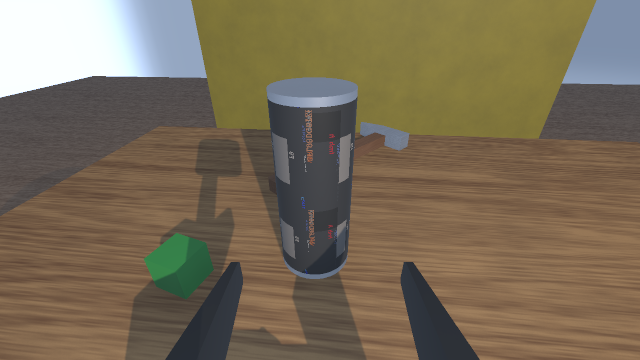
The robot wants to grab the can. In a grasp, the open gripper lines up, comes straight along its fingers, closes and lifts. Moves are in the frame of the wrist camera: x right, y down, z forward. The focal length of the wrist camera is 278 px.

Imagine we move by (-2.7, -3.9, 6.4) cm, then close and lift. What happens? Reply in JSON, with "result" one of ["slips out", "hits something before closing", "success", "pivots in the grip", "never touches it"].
{"result": "hits something before closing"}

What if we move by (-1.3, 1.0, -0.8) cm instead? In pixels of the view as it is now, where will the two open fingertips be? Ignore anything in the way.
(205, 298) and (376, 298)

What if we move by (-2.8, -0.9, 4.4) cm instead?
(217, 233) and (336, 233)

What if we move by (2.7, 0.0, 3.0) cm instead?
(303, 253) and (434, 253)

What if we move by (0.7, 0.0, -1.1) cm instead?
(250, 278) and (424, 278)

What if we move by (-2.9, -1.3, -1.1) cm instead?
(166, 249) and (342, 248)

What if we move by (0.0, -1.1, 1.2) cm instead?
(248, 241) and (394, 240)

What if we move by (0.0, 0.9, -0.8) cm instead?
(236, 297) and (407, 296)

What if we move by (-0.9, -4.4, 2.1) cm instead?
(235, 176) and (373, 176)
